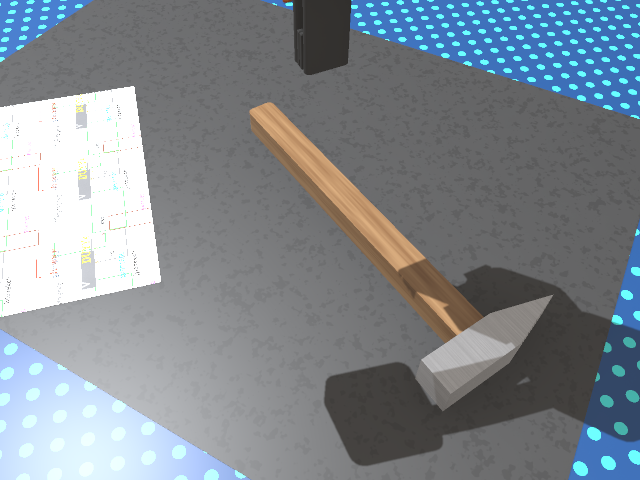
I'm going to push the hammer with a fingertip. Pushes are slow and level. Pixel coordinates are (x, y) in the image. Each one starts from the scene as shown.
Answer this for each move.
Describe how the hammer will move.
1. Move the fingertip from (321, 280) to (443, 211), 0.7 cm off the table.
It slides, and turns clockwise by about 40° (seen from above).
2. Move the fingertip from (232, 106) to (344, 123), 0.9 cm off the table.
It slides, and turns clockwise by about 15° (seen from above).
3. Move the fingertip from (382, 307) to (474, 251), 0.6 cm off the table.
It slides, and turns clockwise by about 55° (seen from above).
